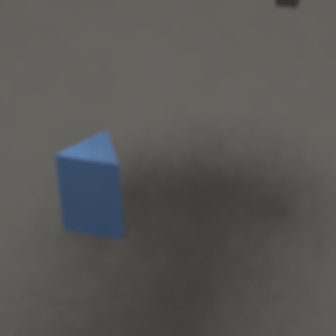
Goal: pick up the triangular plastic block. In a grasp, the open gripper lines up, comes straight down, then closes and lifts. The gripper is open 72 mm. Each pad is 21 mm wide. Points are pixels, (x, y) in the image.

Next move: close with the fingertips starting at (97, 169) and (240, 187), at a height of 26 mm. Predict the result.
A finger hits the triangular plastic block on the way in.
